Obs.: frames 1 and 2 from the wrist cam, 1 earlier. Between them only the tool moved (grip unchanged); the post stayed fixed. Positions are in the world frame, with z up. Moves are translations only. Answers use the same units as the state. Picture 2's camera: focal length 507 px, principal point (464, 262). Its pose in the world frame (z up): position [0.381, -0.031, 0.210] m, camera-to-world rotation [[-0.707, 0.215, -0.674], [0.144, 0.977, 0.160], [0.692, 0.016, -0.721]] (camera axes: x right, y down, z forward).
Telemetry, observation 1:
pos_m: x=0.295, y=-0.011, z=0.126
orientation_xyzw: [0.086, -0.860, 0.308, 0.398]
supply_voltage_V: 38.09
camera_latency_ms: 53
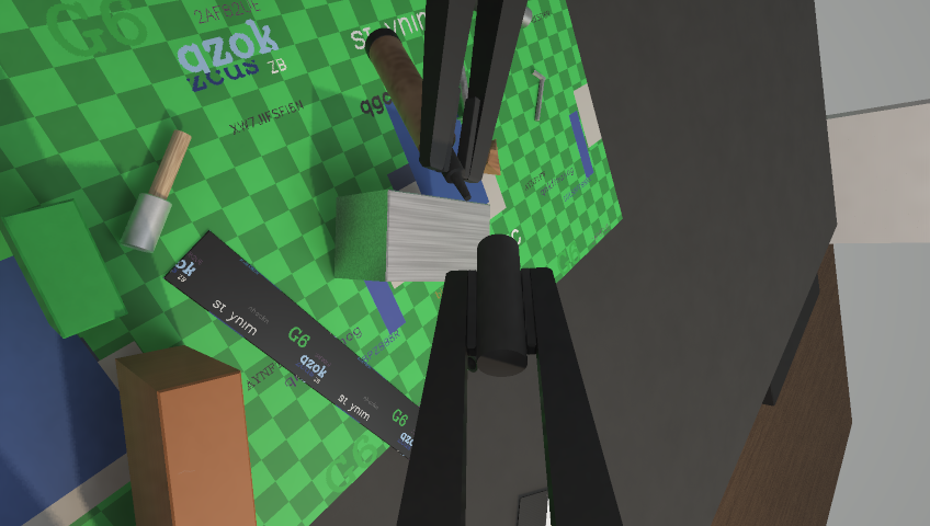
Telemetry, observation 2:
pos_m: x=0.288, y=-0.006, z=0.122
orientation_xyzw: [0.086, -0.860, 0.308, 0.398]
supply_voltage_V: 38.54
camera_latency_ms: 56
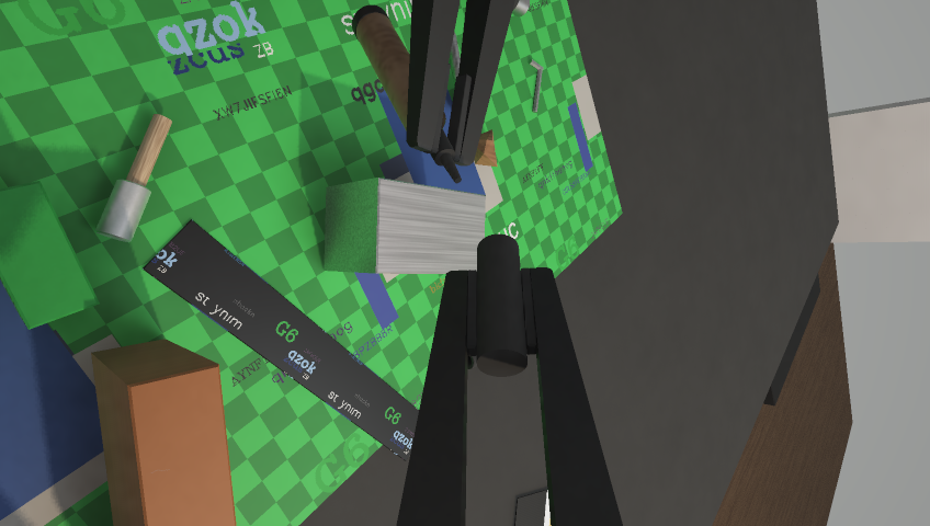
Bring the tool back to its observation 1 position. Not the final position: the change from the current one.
x=0.007, y=-0.005, z=0.004
